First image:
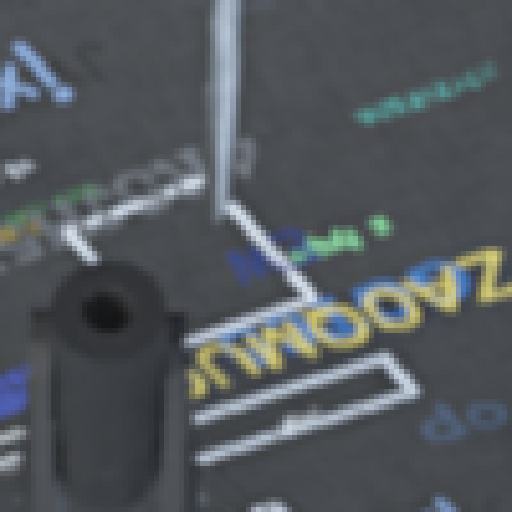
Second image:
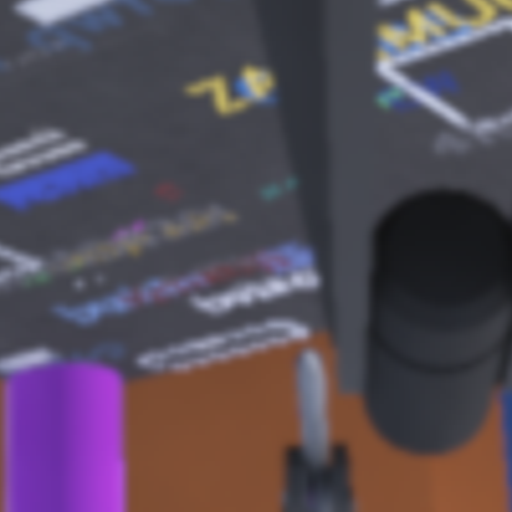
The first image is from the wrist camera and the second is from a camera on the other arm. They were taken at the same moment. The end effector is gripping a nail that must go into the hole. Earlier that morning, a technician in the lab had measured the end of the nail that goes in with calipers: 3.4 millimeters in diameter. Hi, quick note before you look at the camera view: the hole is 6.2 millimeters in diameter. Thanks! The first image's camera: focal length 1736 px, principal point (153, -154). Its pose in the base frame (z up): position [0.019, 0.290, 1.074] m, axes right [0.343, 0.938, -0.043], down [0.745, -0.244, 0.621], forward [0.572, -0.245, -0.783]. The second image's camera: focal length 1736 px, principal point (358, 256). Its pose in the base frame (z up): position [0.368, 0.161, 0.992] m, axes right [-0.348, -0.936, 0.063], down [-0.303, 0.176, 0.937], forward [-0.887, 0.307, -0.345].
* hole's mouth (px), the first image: (108, 309)
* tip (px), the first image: (216, 223)
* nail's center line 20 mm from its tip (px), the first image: (221, 122)
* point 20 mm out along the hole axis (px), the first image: (108, 214)
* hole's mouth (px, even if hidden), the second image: (426, 394)
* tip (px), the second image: (308, 348)
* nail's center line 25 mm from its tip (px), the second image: (313, 415)
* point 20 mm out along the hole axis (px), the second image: (419, 447)
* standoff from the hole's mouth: 7 mm
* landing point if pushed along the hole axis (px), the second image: (307, 327)
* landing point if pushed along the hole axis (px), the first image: (214, 255)
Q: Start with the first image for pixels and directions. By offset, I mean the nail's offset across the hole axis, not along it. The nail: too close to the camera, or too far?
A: Too far
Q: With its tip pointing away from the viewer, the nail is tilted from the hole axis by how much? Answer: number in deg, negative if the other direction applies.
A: 0
